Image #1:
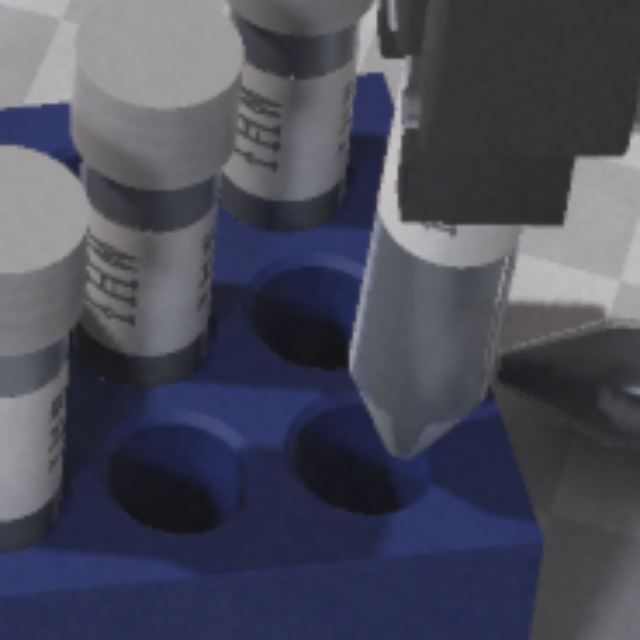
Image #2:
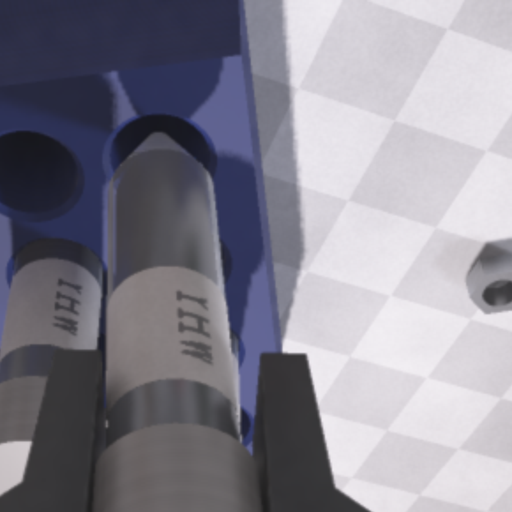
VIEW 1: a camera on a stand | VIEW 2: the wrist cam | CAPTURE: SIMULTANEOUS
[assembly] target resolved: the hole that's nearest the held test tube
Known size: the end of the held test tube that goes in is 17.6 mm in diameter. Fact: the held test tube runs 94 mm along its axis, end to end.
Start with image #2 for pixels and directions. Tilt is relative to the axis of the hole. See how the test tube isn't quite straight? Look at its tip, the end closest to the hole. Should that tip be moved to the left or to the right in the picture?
Right
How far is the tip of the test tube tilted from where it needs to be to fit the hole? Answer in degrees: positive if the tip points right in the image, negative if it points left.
-3°
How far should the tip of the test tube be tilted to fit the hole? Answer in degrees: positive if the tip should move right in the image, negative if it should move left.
+3°
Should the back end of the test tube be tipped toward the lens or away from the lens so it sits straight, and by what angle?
Away from the lens, 3°
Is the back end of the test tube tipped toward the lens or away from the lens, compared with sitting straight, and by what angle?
Toward the lens, 3°
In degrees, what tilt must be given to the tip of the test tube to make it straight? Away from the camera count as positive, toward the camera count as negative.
-3°
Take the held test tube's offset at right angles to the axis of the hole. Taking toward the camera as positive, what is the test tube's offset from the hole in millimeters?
4.8 mm
